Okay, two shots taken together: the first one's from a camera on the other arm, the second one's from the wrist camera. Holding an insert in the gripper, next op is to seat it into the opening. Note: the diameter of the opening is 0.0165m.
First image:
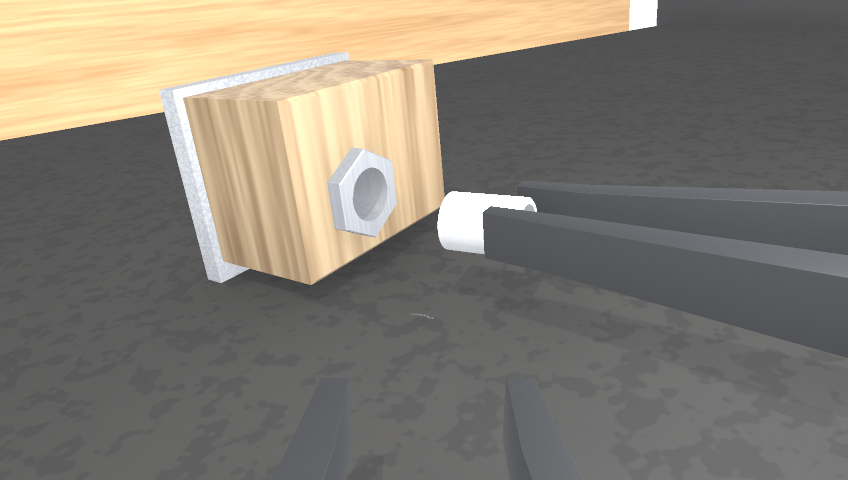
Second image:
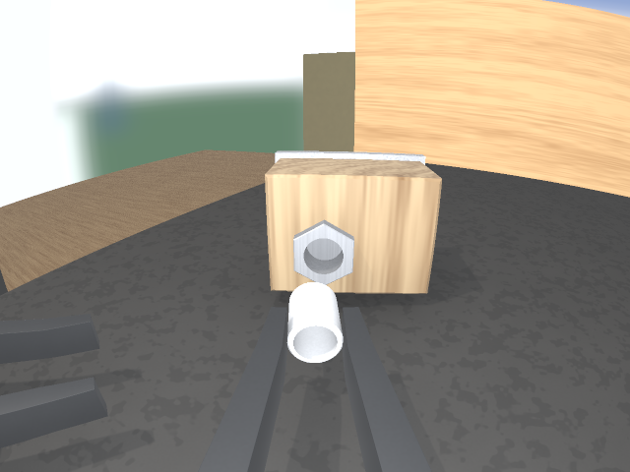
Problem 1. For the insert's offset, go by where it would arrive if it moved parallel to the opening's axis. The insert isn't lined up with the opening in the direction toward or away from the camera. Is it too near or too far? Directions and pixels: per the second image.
Too far
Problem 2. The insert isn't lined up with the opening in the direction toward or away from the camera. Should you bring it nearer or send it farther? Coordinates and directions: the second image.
Nearer
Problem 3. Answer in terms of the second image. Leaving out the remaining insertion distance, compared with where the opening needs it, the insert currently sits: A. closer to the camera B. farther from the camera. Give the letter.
B
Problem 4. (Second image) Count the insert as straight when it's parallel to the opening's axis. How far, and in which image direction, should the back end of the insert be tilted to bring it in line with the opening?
5° to the left
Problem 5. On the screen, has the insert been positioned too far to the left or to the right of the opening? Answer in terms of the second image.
It has been positioned too far to the left.
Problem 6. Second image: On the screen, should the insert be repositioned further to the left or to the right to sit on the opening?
It should be repositioned further to the right.
